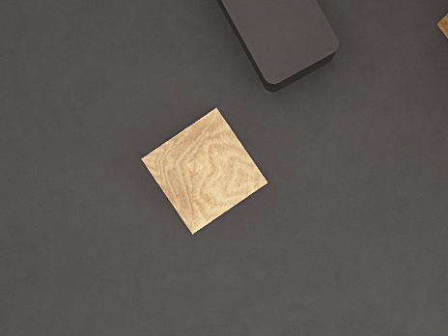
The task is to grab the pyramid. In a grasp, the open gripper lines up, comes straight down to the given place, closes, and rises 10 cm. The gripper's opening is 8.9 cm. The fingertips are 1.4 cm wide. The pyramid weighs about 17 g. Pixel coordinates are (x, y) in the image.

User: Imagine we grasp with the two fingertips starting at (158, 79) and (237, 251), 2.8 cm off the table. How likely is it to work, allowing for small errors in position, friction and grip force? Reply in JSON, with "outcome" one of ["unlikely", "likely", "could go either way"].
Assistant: {"outcome": "could go either way"}
